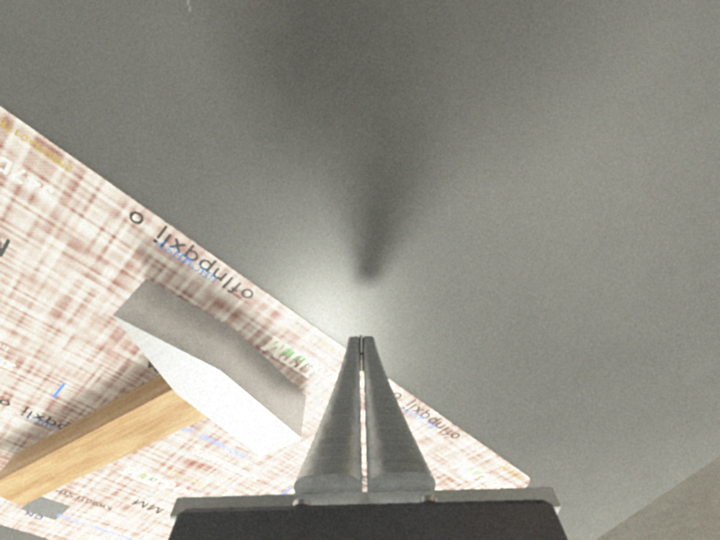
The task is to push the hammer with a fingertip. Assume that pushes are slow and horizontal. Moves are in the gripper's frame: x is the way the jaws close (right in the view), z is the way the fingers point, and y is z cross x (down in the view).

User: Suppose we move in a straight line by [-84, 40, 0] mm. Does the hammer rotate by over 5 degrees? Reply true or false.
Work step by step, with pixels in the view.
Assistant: The push goes from [361, 341] to [200, 403].
In the view, it goes mostly left.
The center of mass is at [217, 386]. Projected to the push's height, it's at [212, 399].
The push's line passes through the center of mass.
Pushing left, through the center of mass, slides it with almost no turn.
Answer: false
